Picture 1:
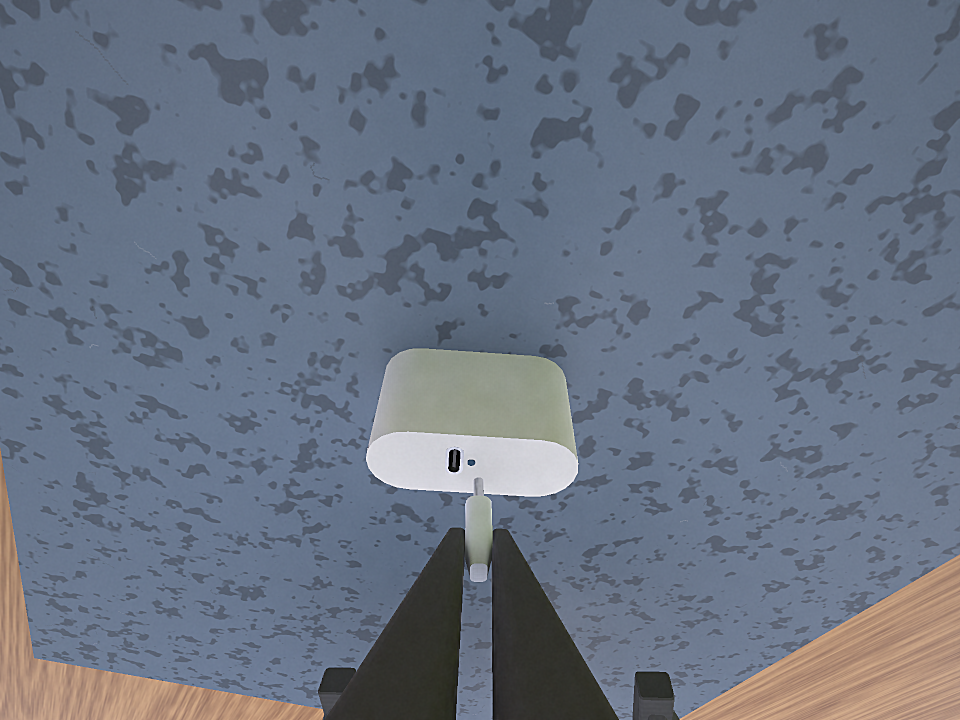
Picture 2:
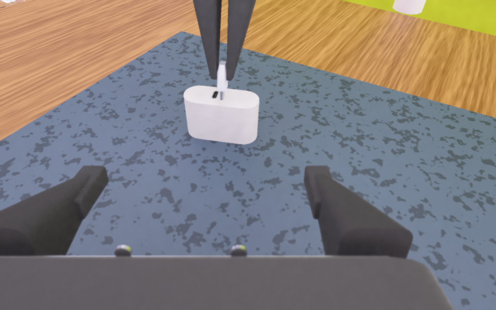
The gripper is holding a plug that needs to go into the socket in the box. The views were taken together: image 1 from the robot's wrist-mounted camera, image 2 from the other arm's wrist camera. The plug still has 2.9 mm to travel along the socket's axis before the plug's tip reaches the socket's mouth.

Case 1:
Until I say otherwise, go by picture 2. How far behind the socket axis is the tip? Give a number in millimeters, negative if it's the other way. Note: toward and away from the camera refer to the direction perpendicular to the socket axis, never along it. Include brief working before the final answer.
Picture 2: tip at (222,97), socket at (215,94)
Picture 1: tip at (478,488), socket at (454,460)
Let g be the gap along the axis, d the offset away from picture 2's camera, and s the offset to the right in picture 2
s ≈ 4.7 mm
In picture 2 it looks -2.0 mm out along the axis: 0.83 g + 0.56 d - 0.01 s = -2.0
In picture 1 it looks 6.4 mm out along the axis: 0.75 g - 0.64 d - 0.16 s = 6.4
Solving: g = 2.9 mm, d = -7.8 mm
Final answer: -7.8
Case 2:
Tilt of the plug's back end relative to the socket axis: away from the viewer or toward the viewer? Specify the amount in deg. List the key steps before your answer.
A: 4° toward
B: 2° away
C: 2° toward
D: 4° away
If it were straight, the plug would be seen about 56° from end-on
It's seen about 60° from end-on
Its back end leans 60 - 56 = 4° away from the viewer, so its tip points toward the viewer
Final answer: D
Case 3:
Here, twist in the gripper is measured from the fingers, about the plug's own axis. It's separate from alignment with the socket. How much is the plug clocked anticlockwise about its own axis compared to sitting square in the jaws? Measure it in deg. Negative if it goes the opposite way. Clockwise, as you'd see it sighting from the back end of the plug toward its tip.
0
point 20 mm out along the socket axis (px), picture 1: (449,529)
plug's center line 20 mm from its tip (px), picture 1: (478,555)
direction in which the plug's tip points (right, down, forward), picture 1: [-0.01, -0.56, 0.83]
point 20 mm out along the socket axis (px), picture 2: (214,69)
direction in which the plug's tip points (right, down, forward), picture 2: [-0.06, 0.77, 0.64]
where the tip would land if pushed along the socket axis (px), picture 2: (222,101)
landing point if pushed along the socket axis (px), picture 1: (478,479)
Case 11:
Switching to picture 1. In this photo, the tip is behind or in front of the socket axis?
behind
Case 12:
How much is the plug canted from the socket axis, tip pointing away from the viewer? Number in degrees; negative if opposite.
5
